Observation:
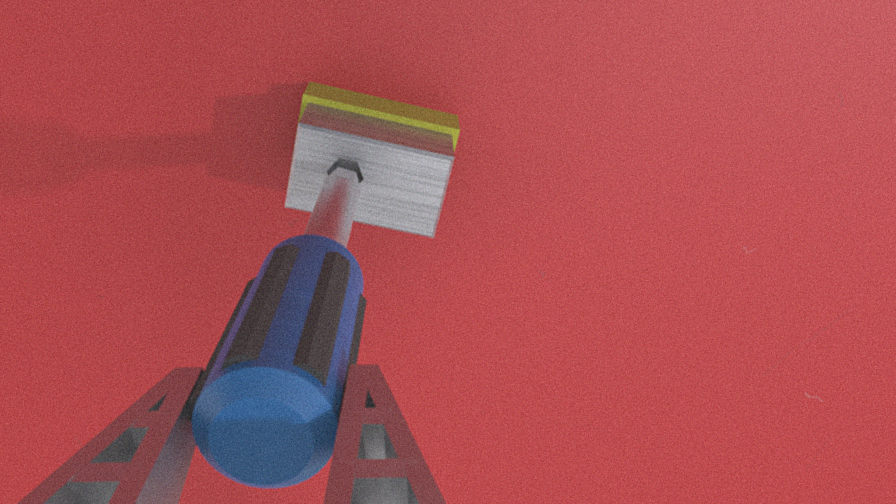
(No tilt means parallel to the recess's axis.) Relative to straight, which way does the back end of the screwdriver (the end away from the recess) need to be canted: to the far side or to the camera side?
Far side

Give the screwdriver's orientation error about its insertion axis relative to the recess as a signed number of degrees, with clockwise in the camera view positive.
4.7°

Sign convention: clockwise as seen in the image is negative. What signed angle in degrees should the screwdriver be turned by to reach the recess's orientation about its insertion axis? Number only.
4.7
